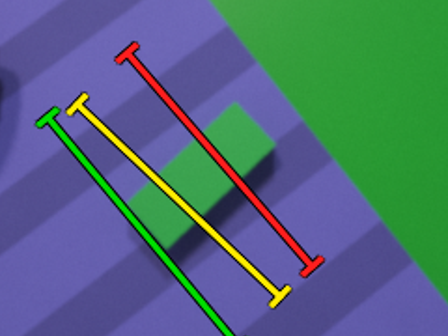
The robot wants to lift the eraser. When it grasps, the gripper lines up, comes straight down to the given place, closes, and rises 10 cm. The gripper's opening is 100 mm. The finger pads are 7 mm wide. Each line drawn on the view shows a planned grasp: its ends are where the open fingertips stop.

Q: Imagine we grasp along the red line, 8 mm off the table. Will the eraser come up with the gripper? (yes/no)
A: yes
